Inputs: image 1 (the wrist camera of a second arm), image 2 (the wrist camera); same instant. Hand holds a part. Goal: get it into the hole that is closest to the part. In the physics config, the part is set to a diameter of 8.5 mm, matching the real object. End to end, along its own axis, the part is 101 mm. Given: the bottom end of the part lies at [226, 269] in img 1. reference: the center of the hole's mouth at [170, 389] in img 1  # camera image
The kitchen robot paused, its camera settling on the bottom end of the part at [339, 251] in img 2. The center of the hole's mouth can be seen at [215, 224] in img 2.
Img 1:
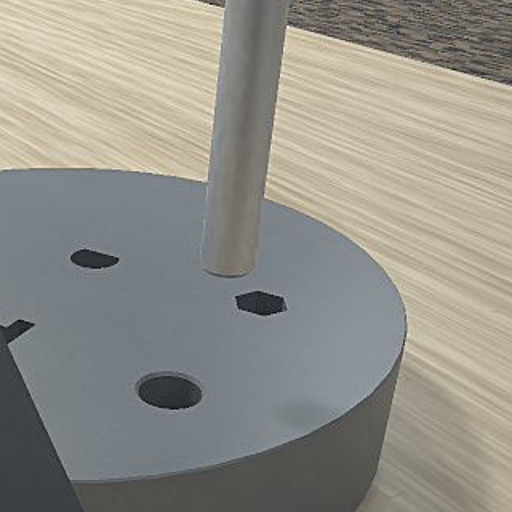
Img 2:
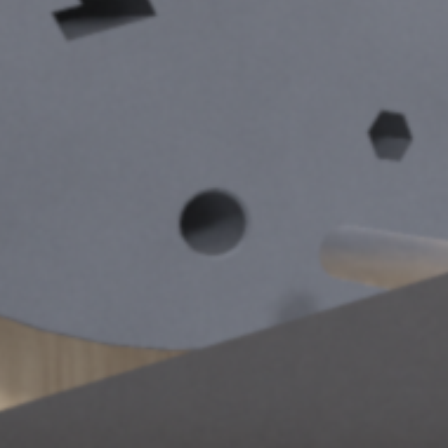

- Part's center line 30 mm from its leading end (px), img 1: [249, 73]
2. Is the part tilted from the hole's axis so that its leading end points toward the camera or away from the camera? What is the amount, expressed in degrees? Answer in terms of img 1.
Toward, 1.5°
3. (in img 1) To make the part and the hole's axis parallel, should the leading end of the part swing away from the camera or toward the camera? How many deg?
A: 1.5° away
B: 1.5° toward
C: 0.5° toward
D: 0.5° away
A
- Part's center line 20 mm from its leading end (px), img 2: [430, 267]
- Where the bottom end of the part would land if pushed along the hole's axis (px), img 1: [214, 382]
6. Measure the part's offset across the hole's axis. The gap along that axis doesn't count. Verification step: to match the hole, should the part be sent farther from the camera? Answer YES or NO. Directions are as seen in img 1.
NO
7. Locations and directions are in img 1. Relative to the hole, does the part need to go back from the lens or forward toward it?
Forward toward the lens, 3.4 mm.
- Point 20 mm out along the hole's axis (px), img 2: [290, 239]
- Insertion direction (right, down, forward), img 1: [0.00, 0.86, 0.52]
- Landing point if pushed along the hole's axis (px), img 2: [261, 234]
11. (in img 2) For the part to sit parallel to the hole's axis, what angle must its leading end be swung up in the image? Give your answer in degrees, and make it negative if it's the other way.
1.1
